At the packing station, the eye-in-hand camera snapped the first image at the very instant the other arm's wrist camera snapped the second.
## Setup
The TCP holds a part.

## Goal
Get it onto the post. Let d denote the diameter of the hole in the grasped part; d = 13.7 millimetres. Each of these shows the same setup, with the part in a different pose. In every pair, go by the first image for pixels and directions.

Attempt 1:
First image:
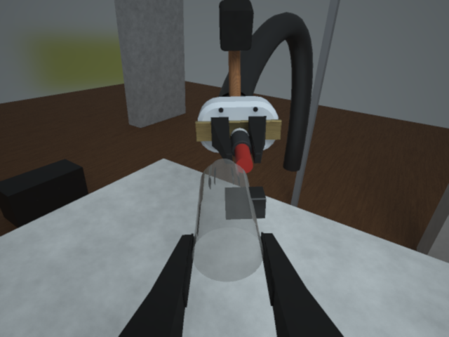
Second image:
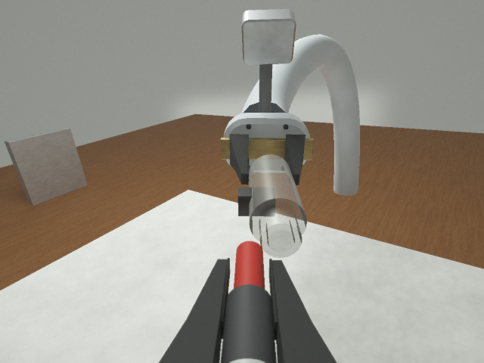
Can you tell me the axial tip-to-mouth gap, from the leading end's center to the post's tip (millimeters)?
8.8

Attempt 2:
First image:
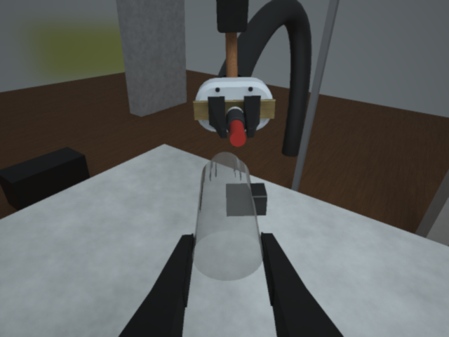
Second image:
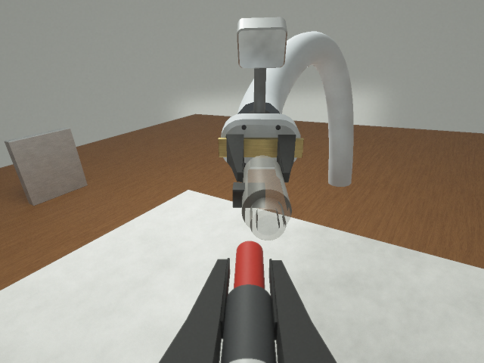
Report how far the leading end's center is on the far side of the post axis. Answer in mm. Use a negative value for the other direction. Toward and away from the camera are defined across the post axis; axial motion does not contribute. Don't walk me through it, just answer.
+5.7
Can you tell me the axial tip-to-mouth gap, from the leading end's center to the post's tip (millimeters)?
32.1

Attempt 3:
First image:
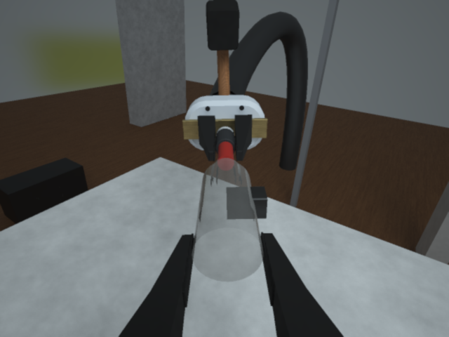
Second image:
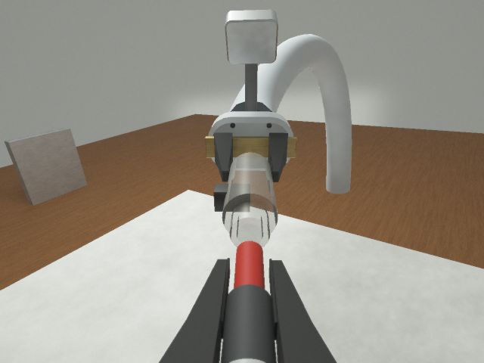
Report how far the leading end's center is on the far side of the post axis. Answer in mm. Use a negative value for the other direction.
0.0
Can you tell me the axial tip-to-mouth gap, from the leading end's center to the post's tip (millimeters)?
13.6

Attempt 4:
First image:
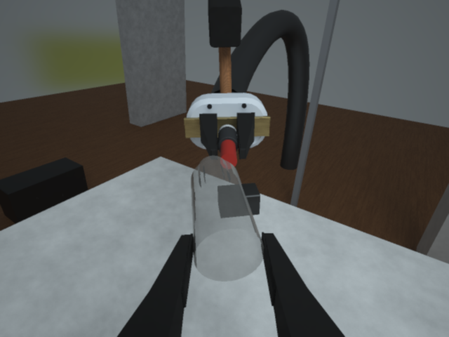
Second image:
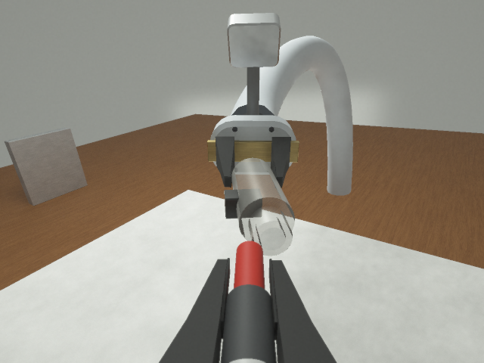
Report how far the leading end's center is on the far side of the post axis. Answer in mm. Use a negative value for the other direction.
+1.0
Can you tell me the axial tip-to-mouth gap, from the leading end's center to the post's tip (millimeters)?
11.0
